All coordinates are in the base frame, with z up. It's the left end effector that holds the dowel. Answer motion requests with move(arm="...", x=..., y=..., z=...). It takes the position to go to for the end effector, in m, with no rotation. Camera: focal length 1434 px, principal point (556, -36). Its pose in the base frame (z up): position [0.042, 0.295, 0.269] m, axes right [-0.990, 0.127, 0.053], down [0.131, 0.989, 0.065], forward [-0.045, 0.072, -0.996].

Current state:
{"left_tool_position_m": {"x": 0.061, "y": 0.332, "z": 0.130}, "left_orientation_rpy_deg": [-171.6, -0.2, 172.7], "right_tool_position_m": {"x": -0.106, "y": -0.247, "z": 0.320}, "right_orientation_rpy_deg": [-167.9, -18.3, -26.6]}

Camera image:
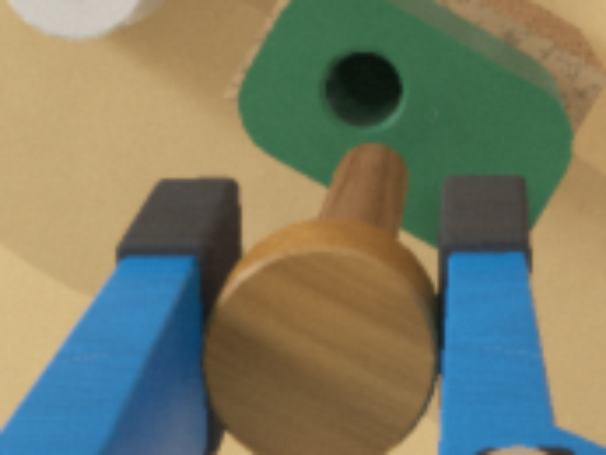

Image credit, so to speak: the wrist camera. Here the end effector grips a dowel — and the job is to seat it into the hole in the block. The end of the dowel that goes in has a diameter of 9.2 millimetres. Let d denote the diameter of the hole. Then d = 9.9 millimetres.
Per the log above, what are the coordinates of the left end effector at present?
{"x": 0.061, "y": 0.332, "z": 0.130}
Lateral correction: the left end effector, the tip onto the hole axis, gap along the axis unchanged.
move(arm="left", x=0.061, y=0.322, z=0.130)
